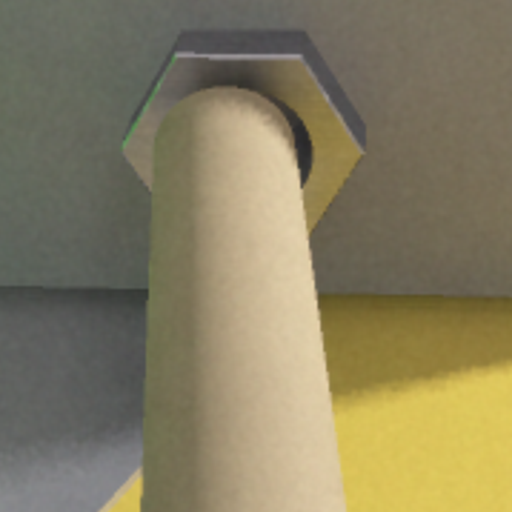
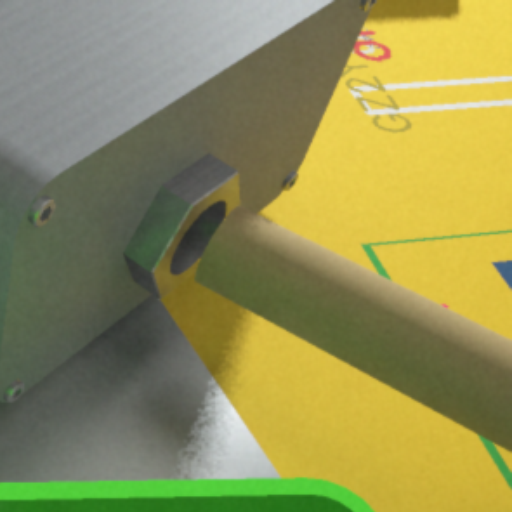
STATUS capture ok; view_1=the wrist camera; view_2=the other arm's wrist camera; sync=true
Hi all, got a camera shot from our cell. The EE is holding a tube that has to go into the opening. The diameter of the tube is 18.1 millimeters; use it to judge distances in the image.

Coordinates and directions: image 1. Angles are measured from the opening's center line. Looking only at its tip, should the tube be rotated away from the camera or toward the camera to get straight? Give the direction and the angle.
Toward the camera, 2°
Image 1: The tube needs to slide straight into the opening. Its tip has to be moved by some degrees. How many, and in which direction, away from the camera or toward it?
2 degrees, toward the camera.
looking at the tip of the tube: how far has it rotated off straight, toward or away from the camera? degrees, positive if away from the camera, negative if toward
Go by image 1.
+2°
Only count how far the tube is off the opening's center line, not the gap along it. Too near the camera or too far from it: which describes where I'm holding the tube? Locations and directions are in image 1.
Too near the camera.
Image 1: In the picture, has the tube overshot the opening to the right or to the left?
It has overshot to the left.
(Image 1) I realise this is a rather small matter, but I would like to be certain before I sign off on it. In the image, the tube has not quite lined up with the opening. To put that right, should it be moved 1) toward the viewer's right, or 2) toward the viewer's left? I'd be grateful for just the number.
1
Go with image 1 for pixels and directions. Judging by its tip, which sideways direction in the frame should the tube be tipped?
Right
